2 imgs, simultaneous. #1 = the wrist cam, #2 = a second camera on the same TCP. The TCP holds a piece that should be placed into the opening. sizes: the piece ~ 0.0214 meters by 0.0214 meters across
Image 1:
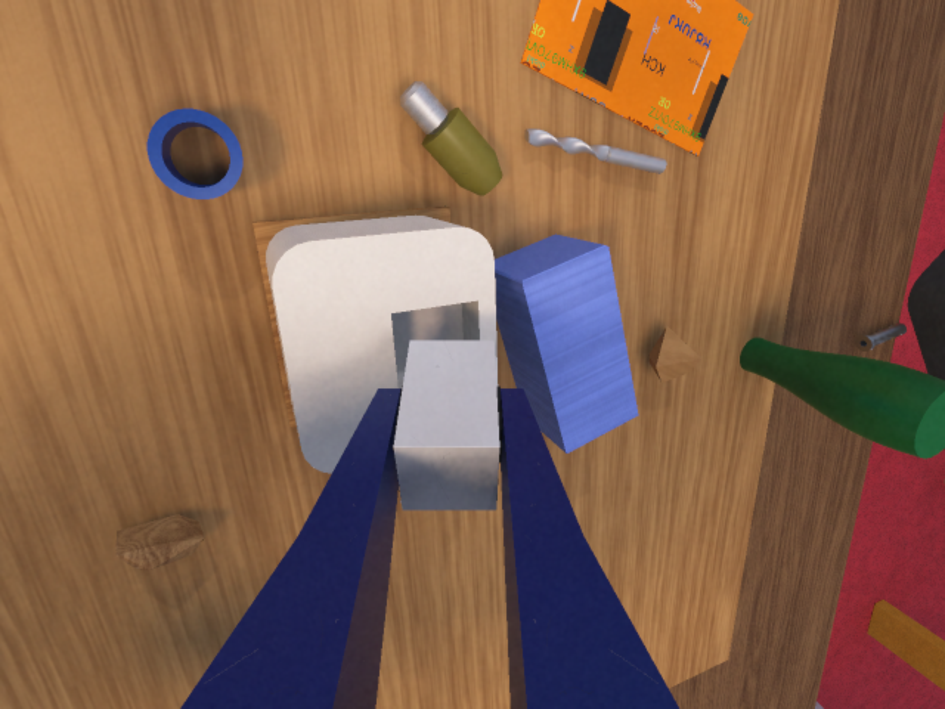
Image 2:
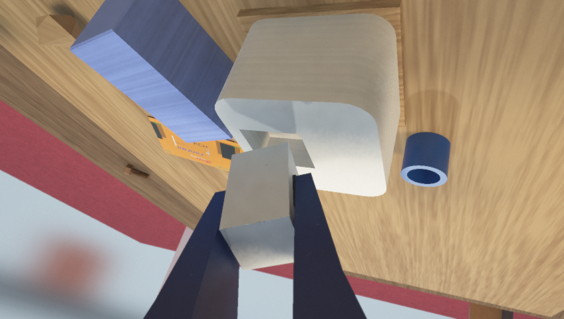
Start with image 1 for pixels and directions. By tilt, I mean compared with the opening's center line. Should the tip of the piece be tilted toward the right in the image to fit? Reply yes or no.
no
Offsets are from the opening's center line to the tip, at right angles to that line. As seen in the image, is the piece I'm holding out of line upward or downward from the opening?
downward
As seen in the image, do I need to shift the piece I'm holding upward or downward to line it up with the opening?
upward
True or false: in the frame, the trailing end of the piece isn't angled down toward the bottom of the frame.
False
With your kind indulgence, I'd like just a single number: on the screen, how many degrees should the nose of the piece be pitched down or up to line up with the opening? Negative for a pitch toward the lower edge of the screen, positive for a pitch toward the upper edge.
-19°
